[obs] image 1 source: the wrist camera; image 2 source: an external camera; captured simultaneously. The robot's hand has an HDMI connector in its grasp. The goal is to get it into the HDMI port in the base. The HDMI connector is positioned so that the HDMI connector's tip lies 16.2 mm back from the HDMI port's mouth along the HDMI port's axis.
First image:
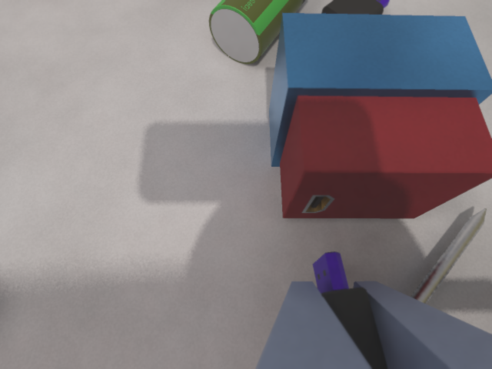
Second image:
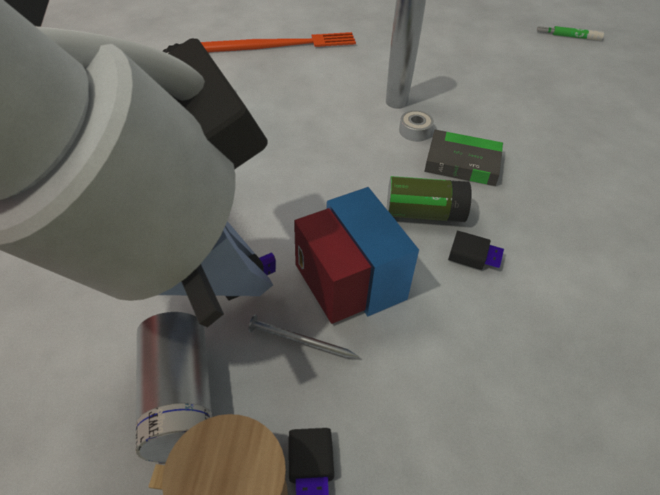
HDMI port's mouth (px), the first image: (318, 204)
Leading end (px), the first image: (326, 257)
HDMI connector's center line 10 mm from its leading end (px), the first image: (335, 297)
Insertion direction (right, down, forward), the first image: [-0.01, -0.92, 0.39]
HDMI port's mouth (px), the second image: (301, 258)
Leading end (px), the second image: (274, 263)
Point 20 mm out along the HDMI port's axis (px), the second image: (268, 270)
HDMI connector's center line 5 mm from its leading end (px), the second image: (266, 266)
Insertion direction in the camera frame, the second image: [0.89, -0.33, 0.32]
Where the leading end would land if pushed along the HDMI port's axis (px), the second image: (300, 253)
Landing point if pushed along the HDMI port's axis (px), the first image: (320, 200)

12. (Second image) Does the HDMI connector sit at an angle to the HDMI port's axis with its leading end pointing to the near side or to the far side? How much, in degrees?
6° to the far side

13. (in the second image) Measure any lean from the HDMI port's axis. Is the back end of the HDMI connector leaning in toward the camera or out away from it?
toward

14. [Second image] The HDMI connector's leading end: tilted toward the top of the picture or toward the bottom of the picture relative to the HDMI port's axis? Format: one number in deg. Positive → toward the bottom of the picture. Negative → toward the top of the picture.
-3

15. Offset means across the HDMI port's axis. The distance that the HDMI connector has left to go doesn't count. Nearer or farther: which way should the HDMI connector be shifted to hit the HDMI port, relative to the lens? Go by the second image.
Farther

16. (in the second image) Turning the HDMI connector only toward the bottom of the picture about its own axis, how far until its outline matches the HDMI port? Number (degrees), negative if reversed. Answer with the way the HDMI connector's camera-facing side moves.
0

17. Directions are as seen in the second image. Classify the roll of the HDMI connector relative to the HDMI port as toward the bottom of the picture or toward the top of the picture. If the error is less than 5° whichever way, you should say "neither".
neither
